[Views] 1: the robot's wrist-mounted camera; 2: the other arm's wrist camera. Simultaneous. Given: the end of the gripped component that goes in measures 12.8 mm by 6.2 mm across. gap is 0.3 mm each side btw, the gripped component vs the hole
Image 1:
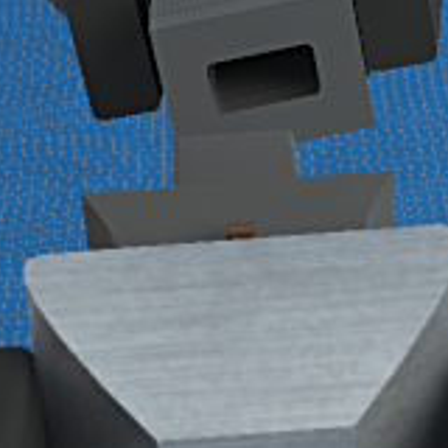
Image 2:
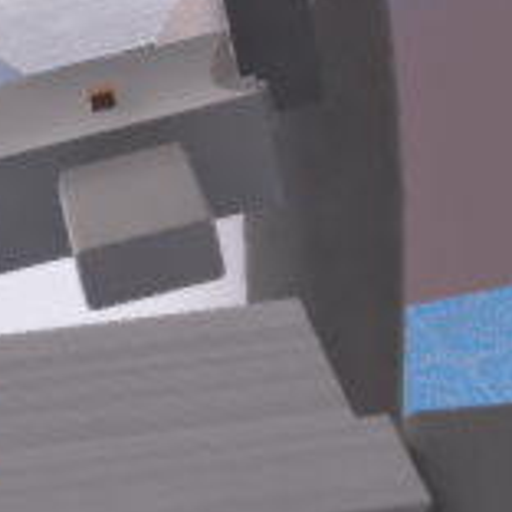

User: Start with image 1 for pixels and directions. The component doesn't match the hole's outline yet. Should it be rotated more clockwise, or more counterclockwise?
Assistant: It should be rotated more counterclockwise.

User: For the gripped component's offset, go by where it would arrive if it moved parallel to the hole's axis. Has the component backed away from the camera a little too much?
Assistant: No

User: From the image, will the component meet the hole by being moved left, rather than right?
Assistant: No
